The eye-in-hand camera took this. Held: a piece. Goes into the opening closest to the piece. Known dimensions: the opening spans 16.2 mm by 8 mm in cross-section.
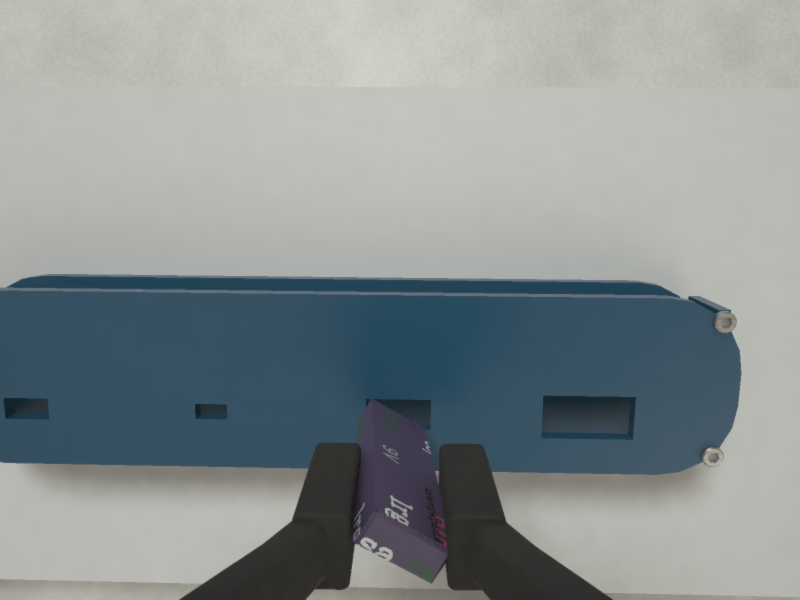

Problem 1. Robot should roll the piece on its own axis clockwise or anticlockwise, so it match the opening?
anticlockwise
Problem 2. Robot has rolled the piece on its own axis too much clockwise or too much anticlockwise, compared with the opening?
clockwise
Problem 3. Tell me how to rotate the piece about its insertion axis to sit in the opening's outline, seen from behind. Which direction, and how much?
Counterclockwise, 31 degrees
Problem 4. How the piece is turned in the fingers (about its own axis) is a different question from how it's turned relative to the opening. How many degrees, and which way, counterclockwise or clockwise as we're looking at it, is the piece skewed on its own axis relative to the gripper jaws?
31 degrees clockwise
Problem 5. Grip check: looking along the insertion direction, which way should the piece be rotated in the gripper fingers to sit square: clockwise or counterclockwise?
Counterclockwise
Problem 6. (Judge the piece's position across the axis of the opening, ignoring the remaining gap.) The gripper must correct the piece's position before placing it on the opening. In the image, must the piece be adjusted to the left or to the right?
To the right
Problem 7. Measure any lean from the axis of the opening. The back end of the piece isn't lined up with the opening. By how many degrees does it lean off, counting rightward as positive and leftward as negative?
+5°
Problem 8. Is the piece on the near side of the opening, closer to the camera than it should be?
No
